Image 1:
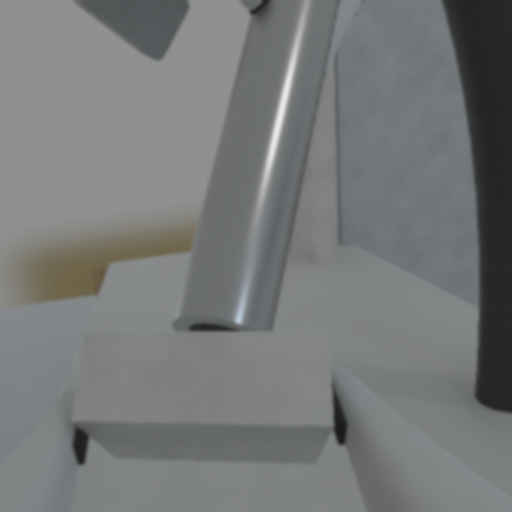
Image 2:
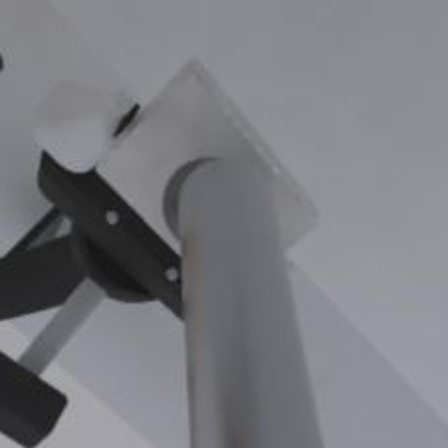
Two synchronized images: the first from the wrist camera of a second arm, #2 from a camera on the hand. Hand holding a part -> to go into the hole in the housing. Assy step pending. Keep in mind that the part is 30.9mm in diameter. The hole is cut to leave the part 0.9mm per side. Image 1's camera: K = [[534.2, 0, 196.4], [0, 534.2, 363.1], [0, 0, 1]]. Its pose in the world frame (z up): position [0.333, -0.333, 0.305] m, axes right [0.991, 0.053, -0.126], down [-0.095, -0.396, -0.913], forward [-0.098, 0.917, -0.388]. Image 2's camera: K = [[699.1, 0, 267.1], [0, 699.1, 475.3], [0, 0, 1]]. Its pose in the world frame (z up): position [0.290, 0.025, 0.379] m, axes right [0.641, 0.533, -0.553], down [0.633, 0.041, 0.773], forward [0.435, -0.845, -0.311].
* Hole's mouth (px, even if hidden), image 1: [217, 359]
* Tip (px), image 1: [220, 335]
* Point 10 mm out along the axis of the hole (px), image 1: [218, 328]
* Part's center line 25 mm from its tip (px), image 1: [237, 263]
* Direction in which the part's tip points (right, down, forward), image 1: [-0.23, 0.94, -0.25]
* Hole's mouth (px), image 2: [210, 208]
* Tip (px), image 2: [226, 204]
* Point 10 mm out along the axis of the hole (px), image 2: [210, 218]
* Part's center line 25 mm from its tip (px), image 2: [231, 249]
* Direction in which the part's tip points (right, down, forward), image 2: [-0.10, -0.78, 0.62]
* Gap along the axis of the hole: 11 mm
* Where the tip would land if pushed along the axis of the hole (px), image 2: [226, 194]
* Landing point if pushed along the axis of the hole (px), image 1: [219, 368]

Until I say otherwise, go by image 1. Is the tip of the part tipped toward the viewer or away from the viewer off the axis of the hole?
Away

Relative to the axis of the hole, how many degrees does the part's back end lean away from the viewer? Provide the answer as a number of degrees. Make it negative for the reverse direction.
-7

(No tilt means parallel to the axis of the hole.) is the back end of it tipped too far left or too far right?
right

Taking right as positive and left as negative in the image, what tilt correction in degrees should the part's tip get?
10°

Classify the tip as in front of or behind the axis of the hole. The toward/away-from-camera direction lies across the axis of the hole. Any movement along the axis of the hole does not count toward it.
Behind

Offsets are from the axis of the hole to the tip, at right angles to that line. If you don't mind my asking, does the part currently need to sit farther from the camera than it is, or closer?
closer

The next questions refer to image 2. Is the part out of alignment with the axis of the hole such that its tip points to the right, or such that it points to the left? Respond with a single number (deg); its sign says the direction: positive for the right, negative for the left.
-3

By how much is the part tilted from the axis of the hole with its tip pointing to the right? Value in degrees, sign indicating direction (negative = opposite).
-3
